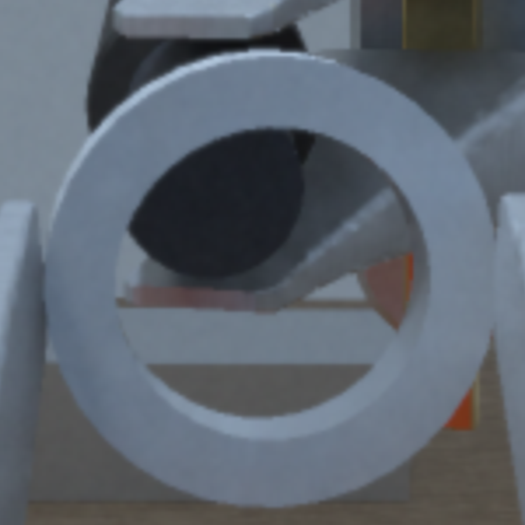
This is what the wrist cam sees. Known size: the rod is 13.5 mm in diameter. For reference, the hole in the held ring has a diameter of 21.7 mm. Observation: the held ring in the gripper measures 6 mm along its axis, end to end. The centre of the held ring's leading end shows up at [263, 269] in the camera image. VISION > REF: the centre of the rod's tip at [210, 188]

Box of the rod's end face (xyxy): [117, 96, 303, 278]
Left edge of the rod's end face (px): [116, 188]
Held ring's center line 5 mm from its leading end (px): [272, 282]
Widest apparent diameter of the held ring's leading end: 438 px
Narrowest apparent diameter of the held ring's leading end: 426 px
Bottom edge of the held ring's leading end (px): [263, 482]
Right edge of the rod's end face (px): [303, 188]
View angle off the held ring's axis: 12 degrees
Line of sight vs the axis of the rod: 13 degrees
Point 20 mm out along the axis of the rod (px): [216, 263]
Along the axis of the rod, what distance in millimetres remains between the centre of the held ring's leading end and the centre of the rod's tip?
Can't tell exactly when looking along the axis: roughly 1 to 15 mm. A look from the side would settle it.
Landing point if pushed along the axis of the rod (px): [261, 258]
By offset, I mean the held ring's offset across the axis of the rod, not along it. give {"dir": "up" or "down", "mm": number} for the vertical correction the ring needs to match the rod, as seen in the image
{"dir": "up", "mm": 5.3}
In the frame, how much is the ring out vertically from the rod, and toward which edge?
5.3 mm, toward the bottom edge
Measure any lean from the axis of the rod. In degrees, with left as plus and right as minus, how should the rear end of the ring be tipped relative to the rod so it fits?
+4°
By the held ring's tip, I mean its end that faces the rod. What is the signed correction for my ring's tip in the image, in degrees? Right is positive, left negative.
4°
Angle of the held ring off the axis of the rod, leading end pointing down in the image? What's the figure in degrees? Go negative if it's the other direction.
6
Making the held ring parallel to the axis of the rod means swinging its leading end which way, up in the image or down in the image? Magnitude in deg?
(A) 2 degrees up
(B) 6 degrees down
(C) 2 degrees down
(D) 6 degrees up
D
